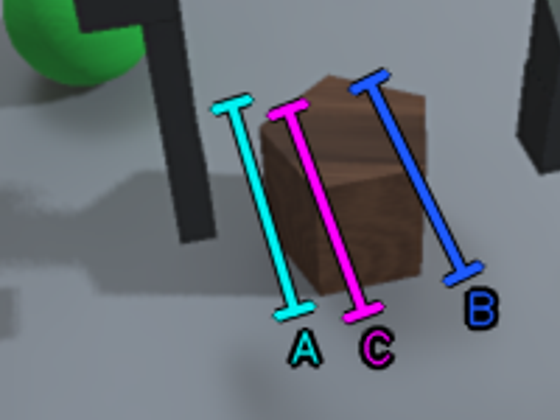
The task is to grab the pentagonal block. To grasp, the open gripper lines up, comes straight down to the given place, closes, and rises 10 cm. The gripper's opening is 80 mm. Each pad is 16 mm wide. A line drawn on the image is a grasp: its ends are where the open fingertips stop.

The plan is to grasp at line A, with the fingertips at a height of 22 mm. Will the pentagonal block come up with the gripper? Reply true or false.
false
